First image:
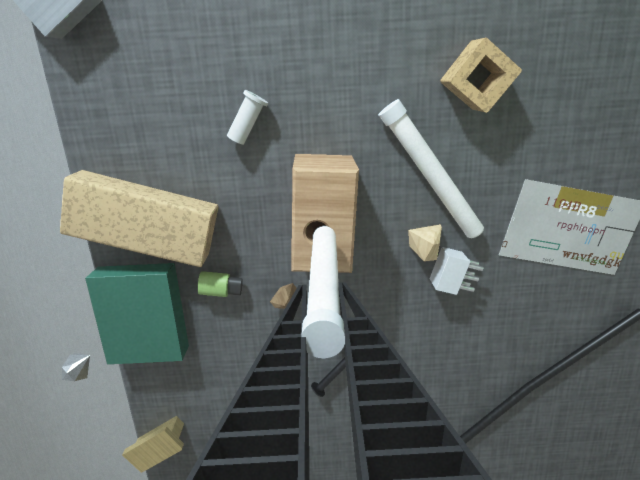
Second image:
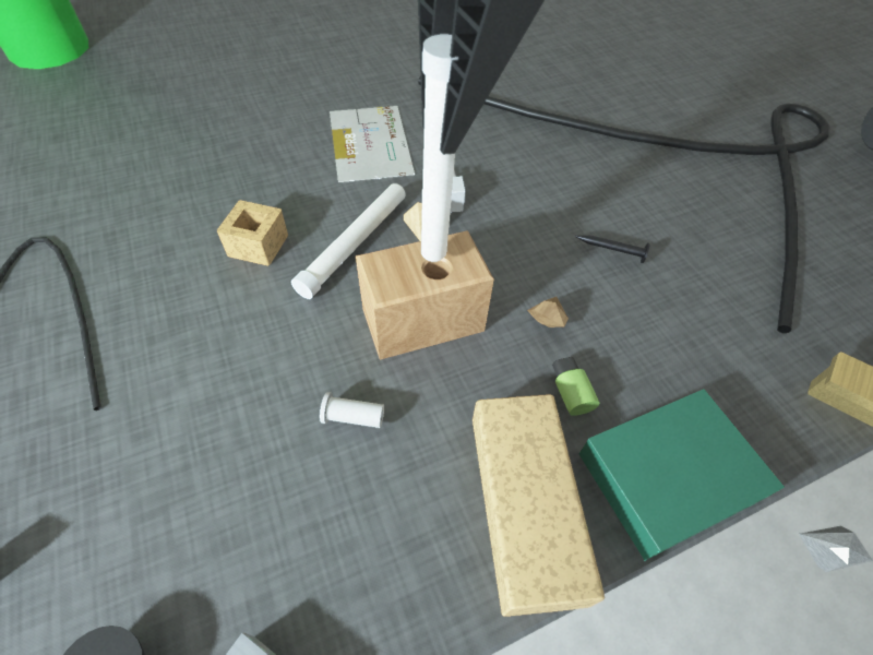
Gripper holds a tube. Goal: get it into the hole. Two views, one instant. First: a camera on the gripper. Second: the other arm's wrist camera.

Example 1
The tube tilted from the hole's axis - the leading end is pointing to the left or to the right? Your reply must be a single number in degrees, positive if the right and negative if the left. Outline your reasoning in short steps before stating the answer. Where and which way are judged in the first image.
Leading end at (324, 236)
50 mm back along its center line: (324, 275)
If it were straight, that would be at (328, 275)
The difference has a component of 4.0 px to the left
At about 2.27 px/mm, that's 4.0 / 2.27 = 1.8 mm
Its tail end leans asin(1.8 / 50) = 2° that way, so its leading end points to the right
Final answer: 2

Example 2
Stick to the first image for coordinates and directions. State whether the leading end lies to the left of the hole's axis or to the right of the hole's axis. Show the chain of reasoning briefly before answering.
Leading end at (324, 236), hole at (316, 232)
Gap along the axis ≈ 6.7 mm
Pushed straight in, it lands at (324, 232)
Its miss has a component of 7.4 px to the right
Scale that way ≈ 1.78 px/mm
Offset = 7.4 / 1.78 = 4.2 mm
Final answer: Right
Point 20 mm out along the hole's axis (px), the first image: (317, 245)
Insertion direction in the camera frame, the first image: [-0.02, -0.35, 0.94]
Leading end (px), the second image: (433, 252)
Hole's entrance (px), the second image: (437, 268)
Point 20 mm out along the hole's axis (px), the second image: (438, 239)
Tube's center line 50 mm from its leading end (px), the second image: (438, 170)
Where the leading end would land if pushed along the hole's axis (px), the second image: (433, 262)

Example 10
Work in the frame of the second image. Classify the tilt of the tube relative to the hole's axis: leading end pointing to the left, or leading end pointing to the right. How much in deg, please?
Left, 1 deg

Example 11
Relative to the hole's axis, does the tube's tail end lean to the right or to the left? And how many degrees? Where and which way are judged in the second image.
Right, 1 deg
